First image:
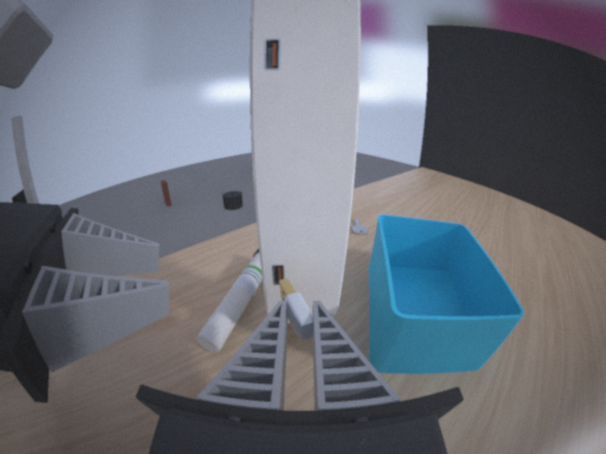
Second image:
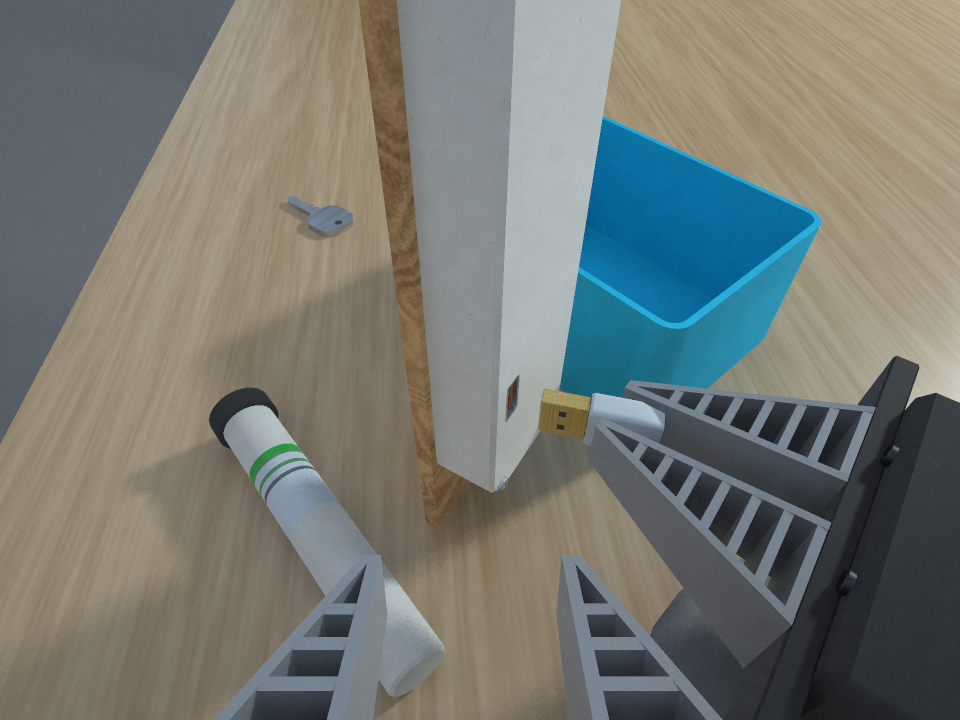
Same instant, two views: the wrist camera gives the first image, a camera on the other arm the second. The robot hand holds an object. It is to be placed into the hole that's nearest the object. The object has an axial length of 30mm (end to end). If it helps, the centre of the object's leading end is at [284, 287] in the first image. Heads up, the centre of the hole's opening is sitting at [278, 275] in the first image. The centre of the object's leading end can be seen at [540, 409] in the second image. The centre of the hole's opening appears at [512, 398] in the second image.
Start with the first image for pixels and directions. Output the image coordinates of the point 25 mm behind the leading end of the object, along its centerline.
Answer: [303, 323]
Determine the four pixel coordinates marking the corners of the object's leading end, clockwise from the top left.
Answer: [279, 279], [287, 277], [288, 295], [280, 297]
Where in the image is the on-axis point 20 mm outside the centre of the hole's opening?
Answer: [278, 303]
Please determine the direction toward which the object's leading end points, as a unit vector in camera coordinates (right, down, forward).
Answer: [-0.38, -0.43, 0.82]
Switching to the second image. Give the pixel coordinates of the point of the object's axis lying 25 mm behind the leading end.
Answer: [640, 429]
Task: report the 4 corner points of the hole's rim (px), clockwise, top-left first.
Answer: [518, 376], [515, 407], [506, 419], [508, 389]
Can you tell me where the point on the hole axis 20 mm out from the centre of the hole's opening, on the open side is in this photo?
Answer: [584, 432]
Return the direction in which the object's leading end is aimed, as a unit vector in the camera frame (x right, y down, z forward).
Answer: [-0.97, -0.18, 0.17]
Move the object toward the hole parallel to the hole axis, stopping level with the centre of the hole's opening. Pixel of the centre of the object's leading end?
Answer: [516, 398]
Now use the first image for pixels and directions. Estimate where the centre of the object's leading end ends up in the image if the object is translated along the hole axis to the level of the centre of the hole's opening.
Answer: [283, 279]
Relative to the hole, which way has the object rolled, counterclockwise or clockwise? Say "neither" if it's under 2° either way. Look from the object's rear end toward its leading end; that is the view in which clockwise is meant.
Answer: neither
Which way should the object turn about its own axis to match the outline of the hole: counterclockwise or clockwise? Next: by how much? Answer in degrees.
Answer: Clockwise, 1°
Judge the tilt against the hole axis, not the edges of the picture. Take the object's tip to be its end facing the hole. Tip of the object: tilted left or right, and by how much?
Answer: Left by 17°
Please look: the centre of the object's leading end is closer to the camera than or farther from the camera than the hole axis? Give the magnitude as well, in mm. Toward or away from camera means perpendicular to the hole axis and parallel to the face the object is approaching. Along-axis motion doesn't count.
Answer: Farther, 2.7 mm
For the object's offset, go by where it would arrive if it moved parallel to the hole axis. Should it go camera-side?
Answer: Yes.
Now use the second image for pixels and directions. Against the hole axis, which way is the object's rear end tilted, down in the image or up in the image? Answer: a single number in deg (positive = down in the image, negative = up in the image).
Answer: -14
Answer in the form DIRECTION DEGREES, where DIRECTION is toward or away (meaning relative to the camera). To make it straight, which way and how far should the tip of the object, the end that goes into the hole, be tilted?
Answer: away 10
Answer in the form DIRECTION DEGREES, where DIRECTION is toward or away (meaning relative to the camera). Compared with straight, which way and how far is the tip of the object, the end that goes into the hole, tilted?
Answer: toward 10
